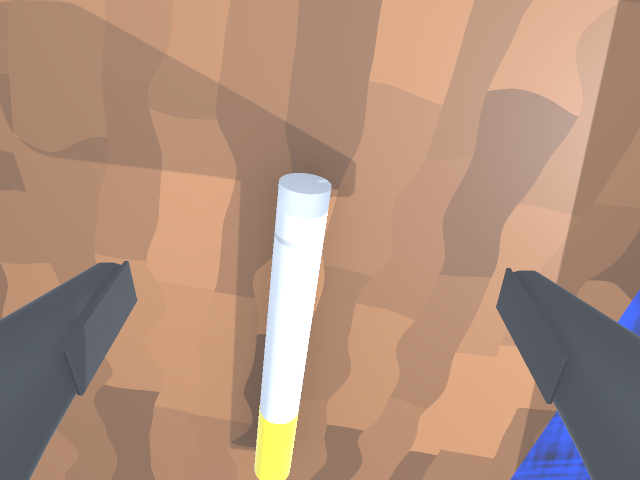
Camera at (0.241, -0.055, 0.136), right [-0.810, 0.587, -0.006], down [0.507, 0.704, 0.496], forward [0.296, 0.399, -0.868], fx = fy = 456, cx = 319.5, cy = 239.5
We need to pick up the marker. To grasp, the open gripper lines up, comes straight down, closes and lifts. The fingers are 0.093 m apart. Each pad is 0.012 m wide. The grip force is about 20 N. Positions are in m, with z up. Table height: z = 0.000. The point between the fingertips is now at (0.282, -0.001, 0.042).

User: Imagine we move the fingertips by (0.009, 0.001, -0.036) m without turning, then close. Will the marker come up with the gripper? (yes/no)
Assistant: yes

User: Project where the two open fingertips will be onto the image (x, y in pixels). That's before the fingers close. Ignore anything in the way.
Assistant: (156, 235) and (439, 240)

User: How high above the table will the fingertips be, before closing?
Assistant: 0.006 m
